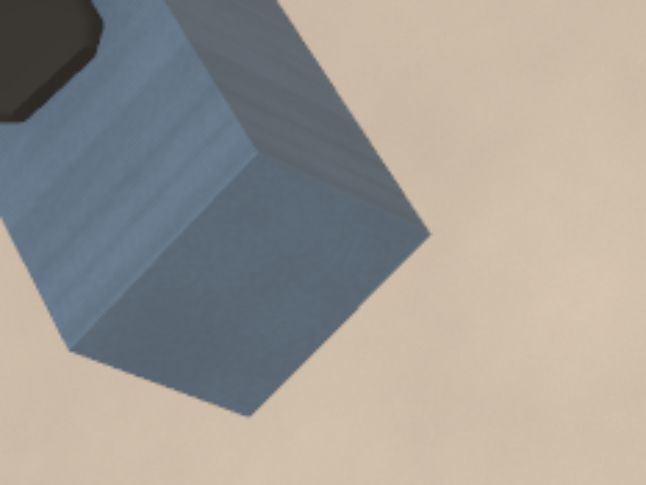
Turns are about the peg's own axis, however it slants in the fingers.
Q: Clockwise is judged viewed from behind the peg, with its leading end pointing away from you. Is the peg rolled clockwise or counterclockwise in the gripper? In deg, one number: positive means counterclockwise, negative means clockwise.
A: -6

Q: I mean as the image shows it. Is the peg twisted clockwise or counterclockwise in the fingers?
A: Counterclockwise
